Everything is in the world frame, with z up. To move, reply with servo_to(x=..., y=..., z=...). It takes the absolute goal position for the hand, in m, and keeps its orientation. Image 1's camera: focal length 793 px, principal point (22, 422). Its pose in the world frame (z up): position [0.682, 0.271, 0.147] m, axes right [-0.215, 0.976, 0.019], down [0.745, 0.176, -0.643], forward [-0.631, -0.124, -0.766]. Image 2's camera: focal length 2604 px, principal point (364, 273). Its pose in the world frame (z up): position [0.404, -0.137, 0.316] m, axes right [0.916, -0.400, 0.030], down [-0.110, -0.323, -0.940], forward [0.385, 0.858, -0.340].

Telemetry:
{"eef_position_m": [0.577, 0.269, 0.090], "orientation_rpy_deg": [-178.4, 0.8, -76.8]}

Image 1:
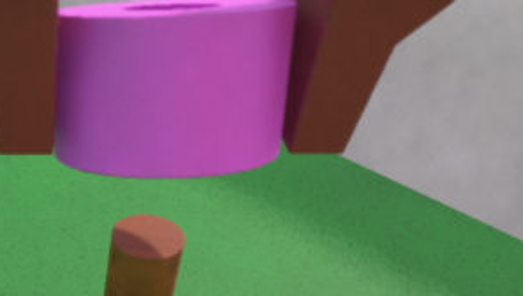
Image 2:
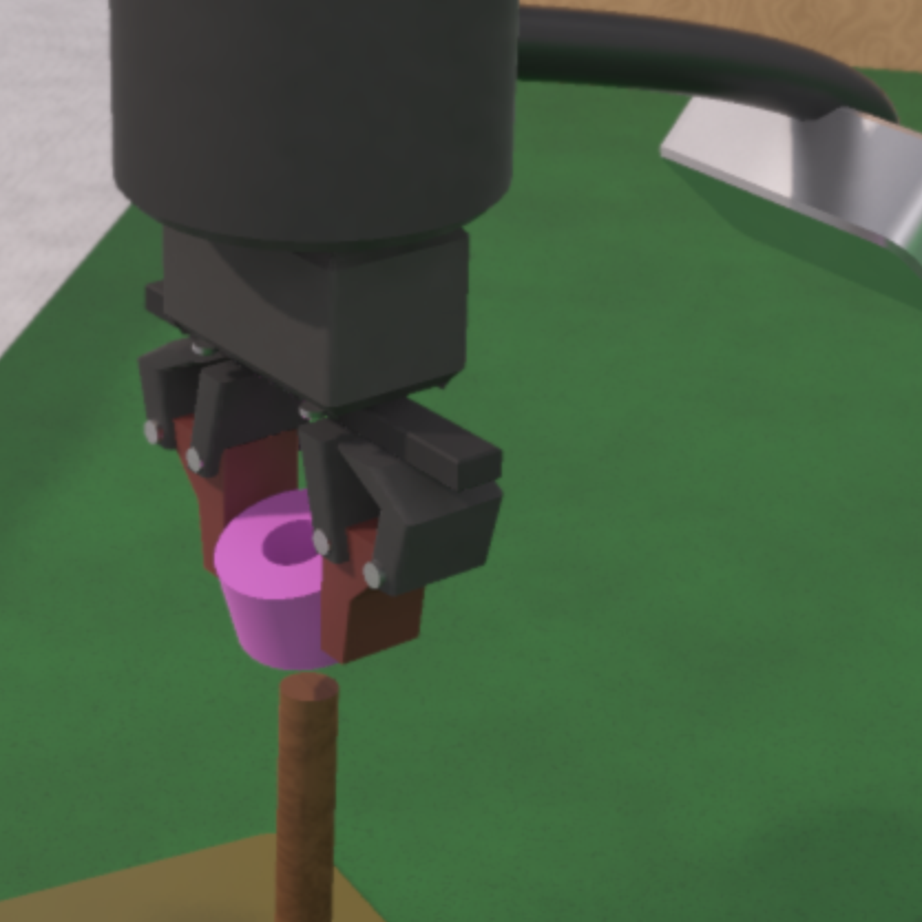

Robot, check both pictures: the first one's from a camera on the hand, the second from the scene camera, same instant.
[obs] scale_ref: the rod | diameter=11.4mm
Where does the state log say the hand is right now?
[0.577, 0.269, 0.090]
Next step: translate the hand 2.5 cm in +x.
servo_to(x=0.602, y=0.269, z=0.090)
